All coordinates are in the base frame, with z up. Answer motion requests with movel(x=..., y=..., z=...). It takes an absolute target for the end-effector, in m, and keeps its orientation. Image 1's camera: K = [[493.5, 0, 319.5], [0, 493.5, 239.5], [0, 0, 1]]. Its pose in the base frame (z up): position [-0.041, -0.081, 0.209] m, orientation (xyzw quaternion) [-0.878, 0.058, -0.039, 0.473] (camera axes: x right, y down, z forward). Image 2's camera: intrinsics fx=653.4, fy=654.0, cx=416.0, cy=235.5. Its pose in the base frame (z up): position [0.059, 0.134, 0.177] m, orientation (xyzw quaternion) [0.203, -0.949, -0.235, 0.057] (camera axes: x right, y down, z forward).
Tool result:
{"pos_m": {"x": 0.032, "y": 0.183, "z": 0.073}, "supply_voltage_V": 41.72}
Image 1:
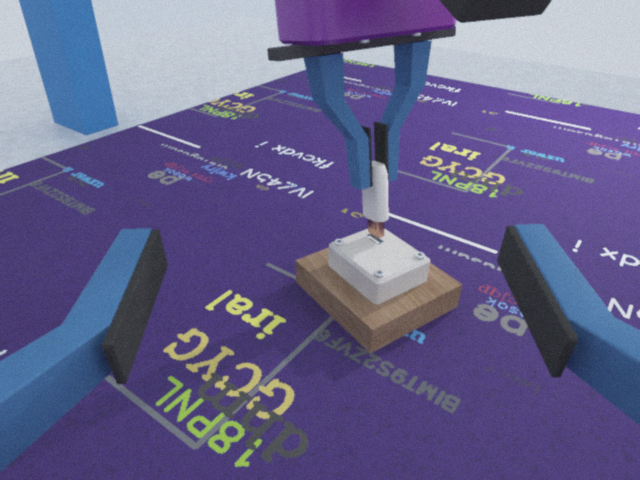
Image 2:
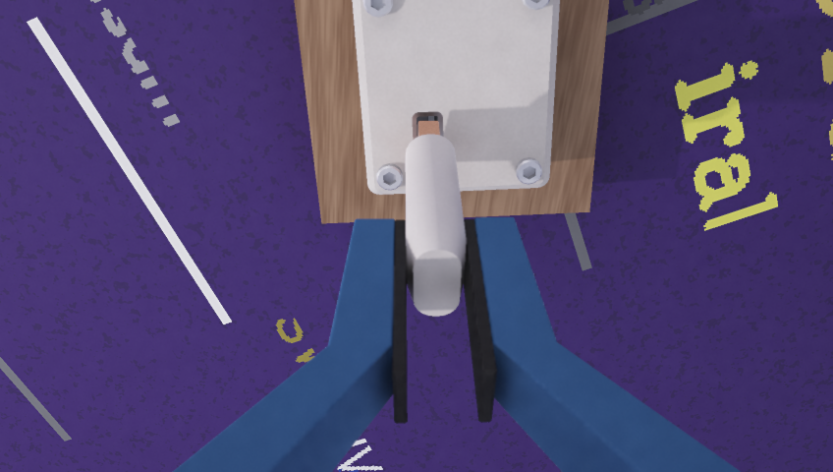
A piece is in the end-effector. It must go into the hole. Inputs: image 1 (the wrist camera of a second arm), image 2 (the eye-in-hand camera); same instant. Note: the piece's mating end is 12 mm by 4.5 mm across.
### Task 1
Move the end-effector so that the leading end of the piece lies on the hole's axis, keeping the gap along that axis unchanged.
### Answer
movel(x=0.032, y=0.184, z=0.073)
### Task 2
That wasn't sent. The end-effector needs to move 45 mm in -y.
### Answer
movel(x=0.032, y=0.138, z=0.073)
